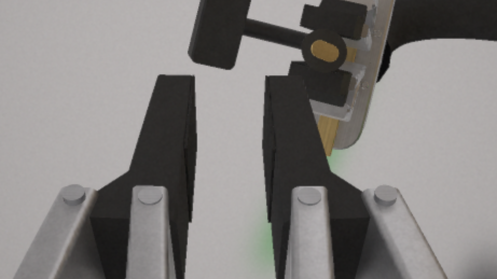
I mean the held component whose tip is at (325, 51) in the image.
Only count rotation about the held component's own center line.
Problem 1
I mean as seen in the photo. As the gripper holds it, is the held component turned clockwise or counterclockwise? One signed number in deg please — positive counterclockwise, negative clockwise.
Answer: -9.5
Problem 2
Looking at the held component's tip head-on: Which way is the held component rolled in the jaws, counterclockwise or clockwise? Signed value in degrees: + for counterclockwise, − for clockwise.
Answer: -9.5
